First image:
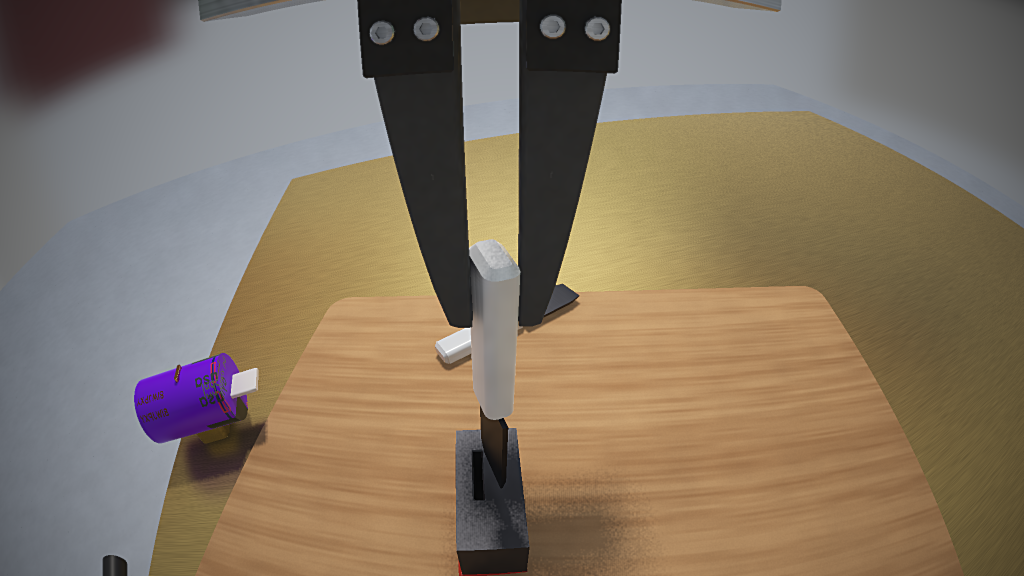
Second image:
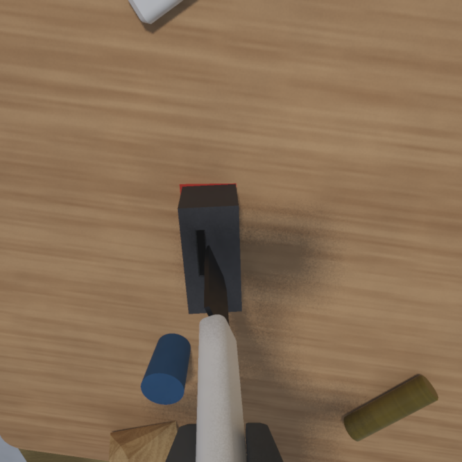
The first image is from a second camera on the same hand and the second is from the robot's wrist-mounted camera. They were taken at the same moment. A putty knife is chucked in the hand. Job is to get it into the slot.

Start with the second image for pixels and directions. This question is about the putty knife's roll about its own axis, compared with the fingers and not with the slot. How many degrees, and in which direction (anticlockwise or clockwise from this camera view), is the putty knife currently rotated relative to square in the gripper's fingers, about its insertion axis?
20°, anticlockwise
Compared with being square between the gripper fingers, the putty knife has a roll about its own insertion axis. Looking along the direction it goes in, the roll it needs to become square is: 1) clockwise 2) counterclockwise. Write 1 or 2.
1
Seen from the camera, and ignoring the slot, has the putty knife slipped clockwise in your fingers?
No
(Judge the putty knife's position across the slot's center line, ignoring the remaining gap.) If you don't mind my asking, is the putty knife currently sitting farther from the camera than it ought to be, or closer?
farther
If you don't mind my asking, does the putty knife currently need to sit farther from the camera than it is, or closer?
closer
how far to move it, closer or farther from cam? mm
closer, 0.8 mm
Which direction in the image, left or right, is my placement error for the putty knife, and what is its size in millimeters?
Right, 6.1 mm
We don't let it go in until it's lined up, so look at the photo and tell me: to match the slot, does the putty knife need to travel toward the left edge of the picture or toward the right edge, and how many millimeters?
Toward the left edge, 6.1 mm
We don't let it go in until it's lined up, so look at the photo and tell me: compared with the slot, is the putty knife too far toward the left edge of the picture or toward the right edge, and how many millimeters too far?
Toward the right edge, 6.1 mm
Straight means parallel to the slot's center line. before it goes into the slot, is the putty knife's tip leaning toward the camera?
yes
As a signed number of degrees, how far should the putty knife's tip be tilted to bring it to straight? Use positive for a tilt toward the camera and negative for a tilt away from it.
-2°
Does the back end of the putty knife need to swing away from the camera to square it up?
No
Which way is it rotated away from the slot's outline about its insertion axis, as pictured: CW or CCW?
CCW
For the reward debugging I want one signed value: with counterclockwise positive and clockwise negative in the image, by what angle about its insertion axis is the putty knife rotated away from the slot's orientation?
18°
